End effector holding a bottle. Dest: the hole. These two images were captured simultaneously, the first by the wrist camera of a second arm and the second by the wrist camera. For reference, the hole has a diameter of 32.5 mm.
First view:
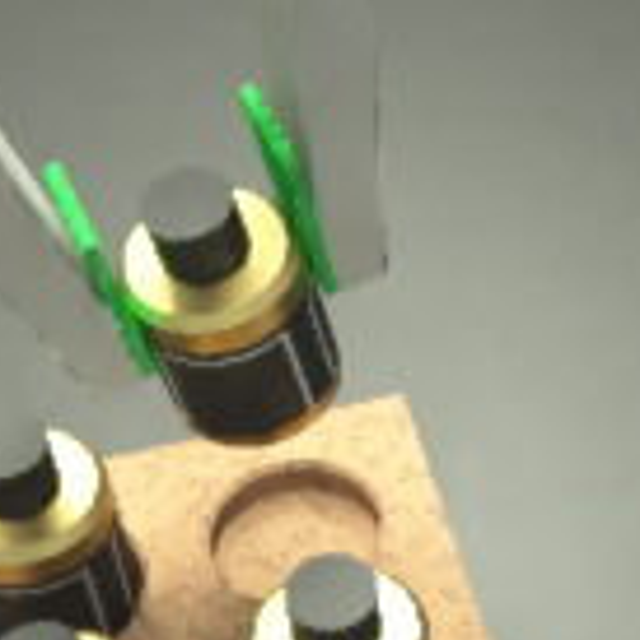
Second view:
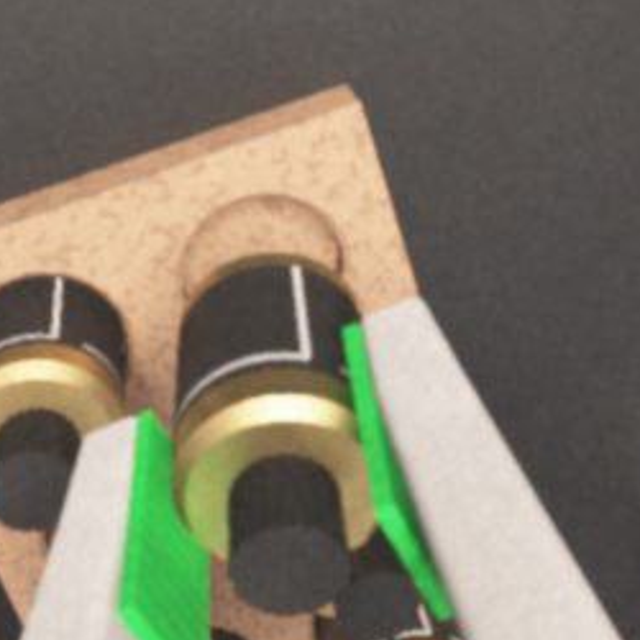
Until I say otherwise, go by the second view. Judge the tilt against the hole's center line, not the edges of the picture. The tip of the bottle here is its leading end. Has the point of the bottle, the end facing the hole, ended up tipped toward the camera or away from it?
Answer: Toward the camera
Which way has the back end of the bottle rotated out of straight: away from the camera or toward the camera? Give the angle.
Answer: Away from the camera, 5°
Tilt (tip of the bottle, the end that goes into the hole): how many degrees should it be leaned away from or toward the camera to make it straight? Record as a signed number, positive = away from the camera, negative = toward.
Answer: 5°
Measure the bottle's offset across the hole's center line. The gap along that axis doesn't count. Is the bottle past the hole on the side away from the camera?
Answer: No
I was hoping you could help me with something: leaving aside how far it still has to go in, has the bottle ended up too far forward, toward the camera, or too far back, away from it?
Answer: forward
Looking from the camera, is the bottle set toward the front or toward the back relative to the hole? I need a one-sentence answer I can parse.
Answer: It is set toward the front.
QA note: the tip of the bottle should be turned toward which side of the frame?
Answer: Left
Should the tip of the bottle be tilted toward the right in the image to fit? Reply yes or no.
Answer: no
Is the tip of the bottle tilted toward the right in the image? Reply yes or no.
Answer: yes
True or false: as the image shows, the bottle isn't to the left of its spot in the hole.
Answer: False
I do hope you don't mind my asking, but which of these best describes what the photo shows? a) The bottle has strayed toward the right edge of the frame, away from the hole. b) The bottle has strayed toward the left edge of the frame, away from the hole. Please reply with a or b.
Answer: b
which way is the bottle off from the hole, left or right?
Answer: left
